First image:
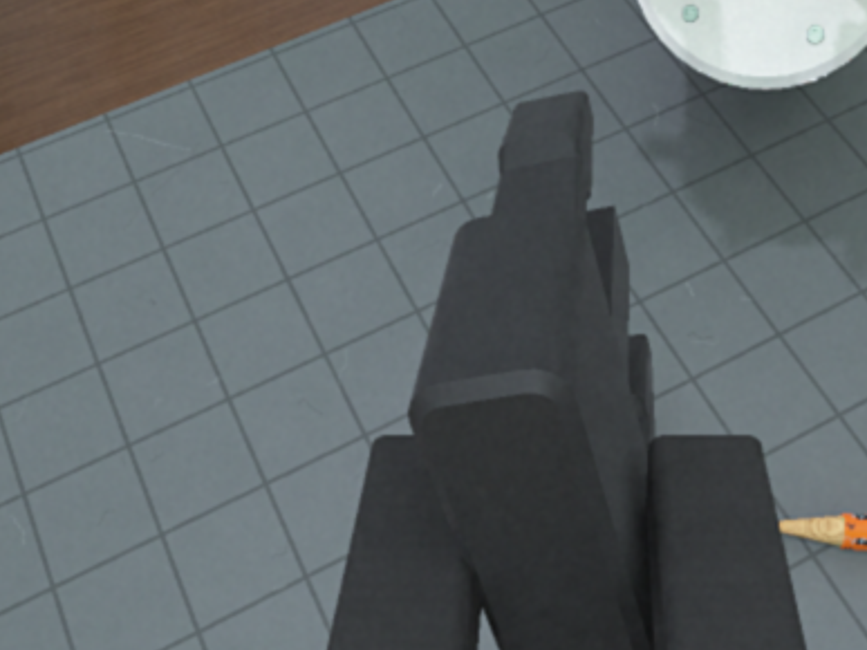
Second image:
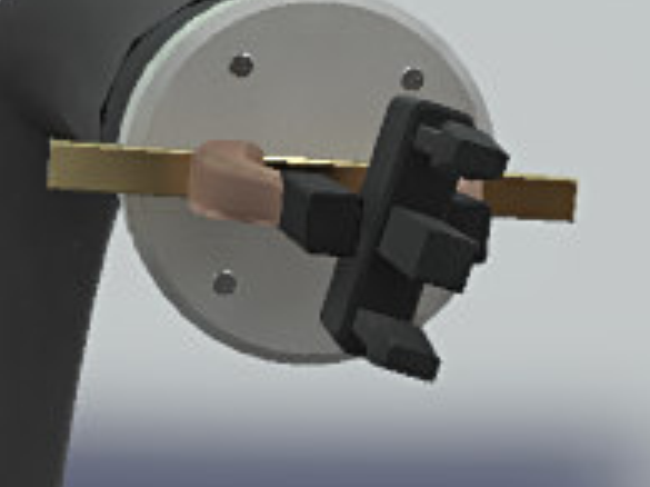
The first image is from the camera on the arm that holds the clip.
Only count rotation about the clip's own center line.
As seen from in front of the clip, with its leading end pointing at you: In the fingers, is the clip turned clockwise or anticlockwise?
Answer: clockwise

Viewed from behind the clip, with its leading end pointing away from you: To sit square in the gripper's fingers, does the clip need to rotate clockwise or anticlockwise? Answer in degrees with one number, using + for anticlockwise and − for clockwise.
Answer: -13.6
